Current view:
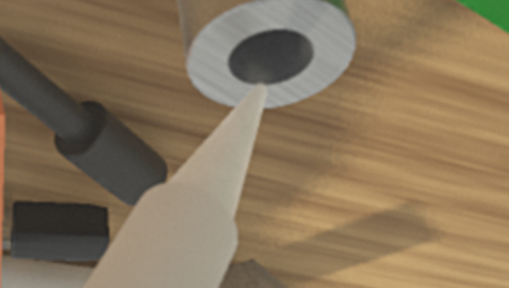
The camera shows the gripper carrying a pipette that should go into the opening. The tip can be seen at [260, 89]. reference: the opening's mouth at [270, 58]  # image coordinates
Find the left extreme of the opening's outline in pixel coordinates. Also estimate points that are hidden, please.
[228, 67]
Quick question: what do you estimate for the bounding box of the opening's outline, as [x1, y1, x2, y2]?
[227, 28, 314, 85]
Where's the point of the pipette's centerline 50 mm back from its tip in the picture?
[160, 273]
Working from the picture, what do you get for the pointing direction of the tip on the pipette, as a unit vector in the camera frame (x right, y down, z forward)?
[0.44, -0.49, 0.75]
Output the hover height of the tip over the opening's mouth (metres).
0.005 m
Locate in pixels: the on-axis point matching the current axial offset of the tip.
[275, 79]
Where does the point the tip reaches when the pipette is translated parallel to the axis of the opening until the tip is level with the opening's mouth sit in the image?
[256, 68]
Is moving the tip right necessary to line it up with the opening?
yes
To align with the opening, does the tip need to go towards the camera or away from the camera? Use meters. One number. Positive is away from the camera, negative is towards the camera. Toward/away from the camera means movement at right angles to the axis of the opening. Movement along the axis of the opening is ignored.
-0.002
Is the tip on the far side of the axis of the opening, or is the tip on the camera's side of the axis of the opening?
far side
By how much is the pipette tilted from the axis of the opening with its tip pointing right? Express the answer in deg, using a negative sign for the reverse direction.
18.7
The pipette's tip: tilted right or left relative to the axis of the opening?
right
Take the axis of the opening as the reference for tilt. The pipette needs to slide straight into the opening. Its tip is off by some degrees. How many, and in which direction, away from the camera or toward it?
27.1 degrees, away from the camera.
